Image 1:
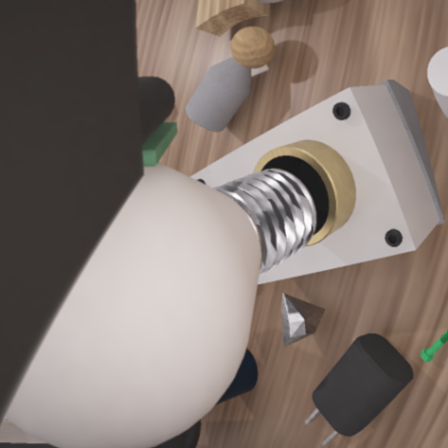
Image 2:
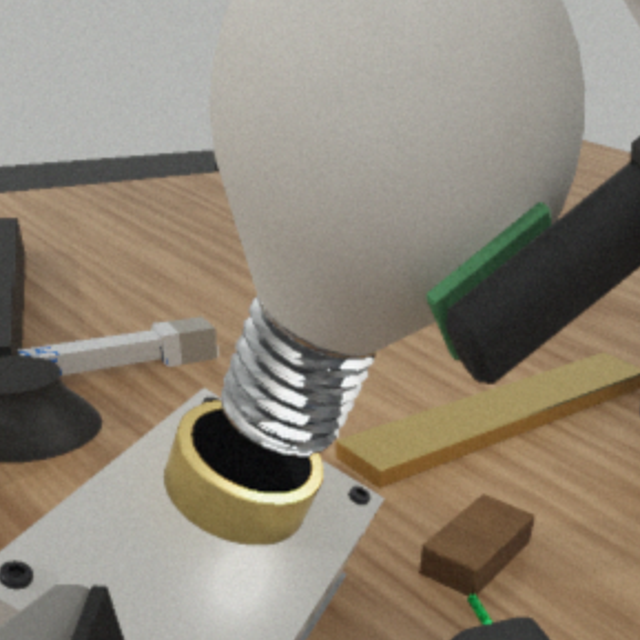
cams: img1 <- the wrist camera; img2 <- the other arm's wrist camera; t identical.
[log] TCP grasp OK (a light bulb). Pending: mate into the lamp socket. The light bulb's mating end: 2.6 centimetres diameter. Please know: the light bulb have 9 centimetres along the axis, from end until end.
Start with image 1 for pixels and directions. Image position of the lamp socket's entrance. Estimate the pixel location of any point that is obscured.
(291, 198)
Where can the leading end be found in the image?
(280, 210)
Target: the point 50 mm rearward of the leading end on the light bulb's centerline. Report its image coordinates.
(142, 281)
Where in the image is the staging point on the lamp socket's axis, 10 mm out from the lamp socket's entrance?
(271, 207)
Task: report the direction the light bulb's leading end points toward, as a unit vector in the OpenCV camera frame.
[0.64, -0.37, 0.67]
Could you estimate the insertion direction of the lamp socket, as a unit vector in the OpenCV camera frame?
[0.64, -0.37, 0.67]
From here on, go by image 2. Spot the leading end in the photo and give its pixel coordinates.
(278, 416)
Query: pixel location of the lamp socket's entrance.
(253, 449)
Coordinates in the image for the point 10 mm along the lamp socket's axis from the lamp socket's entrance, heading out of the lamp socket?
(268, 413)
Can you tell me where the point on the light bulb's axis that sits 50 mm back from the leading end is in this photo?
(372, 189)
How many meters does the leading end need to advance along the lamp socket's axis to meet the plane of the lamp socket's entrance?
0.0092 m
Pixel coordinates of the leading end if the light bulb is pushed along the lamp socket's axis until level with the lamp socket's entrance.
(264, 449)
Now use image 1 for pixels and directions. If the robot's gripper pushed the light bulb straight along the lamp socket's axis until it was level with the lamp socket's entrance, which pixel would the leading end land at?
(298, 201)
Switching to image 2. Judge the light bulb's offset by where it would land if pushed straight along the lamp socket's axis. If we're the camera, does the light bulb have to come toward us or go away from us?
toward us
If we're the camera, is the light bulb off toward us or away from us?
away from us
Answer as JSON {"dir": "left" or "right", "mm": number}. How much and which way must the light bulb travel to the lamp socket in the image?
{"dir": "left", "mm": 2.1}
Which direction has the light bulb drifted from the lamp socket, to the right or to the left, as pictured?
It has drifted to the right.
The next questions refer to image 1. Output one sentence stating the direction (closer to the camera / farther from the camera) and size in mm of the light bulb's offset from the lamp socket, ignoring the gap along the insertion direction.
The light bulb is 1.9 mm closer to the camera.
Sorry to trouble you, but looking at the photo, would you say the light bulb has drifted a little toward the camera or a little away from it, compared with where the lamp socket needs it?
toward
